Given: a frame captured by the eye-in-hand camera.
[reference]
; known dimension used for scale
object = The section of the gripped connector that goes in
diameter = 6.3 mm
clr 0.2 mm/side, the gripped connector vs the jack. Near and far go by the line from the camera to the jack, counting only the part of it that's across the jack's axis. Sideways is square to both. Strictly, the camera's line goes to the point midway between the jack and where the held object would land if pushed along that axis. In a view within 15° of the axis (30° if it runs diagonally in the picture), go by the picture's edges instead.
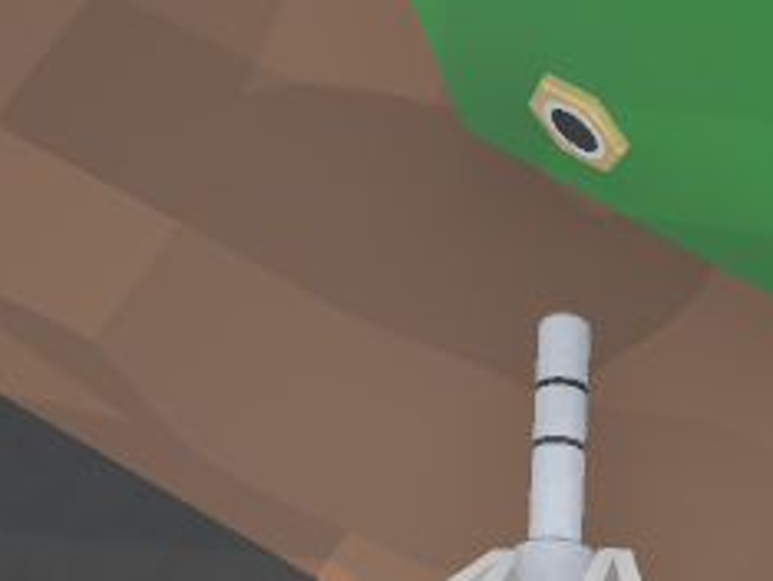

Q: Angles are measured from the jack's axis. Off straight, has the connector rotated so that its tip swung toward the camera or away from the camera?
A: Away from the camera
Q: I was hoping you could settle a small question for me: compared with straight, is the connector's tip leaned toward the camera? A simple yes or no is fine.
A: No
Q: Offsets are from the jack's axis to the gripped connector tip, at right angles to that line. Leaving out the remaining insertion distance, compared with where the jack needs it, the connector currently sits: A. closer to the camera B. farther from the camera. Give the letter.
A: B
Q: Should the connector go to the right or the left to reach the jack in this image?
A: The left
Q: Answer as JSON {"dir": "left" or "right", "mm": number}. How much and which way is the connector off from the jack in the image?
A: {"dir": "right", "mm": 11.8}
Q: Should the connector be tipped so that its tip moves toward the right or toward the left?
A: Its tip should move toward the right.
